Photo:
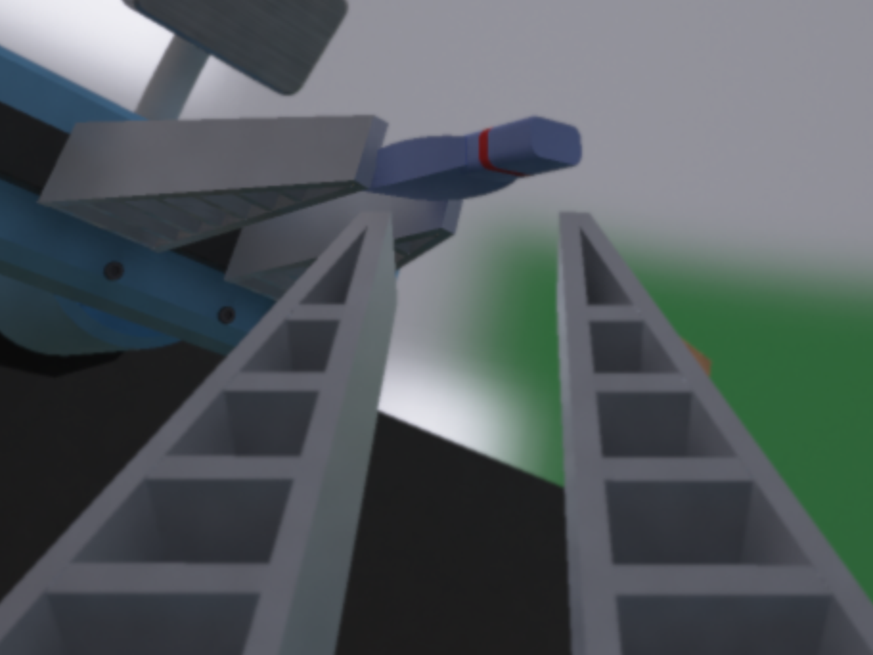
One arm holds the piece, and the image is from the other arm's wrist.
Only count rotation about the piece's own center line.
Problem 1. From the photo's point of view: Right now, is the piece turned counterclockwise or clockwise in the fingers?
counterclockwise
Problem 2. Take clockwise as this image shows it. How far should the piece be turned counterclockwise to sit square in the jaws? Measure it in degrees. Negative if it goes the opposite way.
-17
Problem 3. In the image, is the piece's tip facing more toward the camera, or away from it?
toward
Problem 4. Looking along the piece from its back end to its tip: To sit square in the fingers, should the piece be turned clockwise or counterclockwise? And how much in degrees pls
counterclockwise, 17 deg
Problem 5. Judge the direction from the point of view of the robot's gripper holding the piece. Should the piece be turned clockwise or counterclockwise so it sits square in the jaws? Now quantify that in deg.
counterclockwise, 17 deg
